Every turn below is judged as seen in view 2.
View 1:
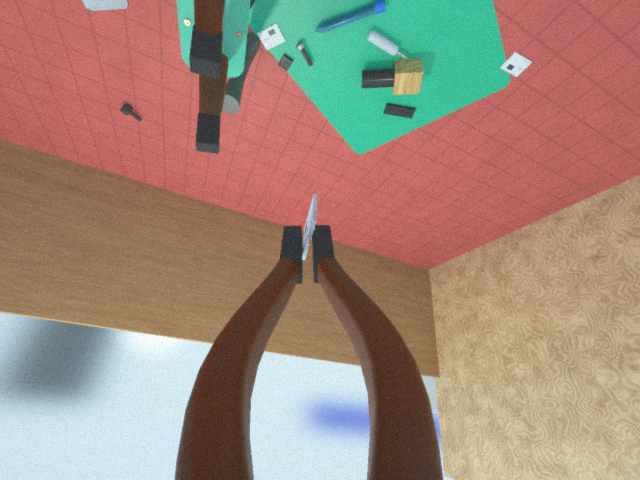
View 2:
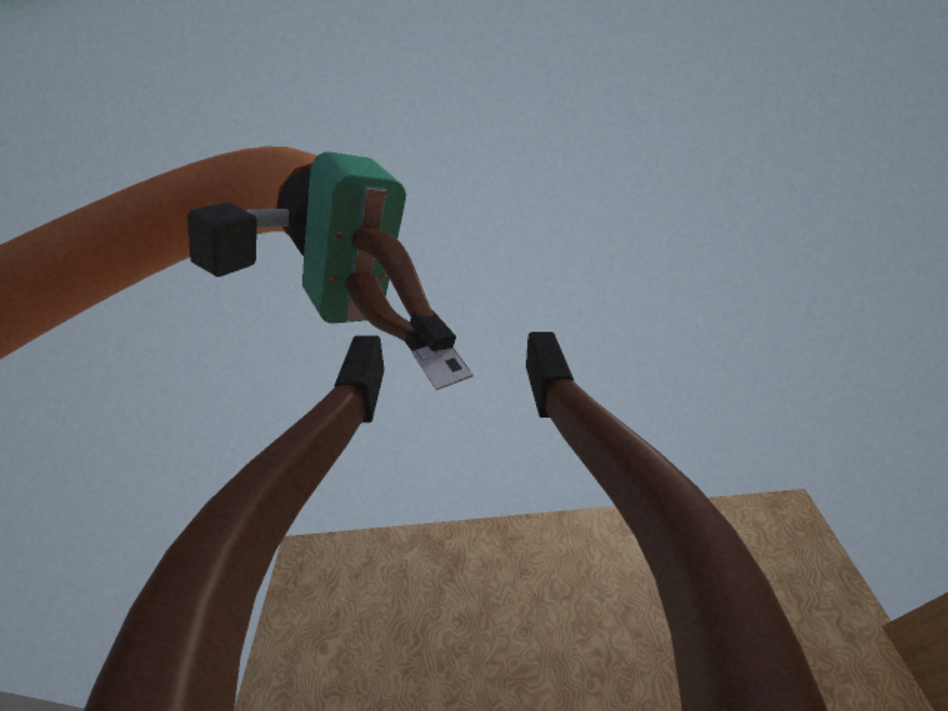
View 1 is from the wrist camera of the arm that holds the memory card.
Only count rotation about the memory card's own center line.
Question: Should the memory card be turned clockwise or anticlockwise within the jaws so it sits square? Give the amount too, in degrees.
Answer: 15 degrees clockwise

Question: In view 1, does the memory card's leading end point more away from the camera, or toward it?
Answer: away
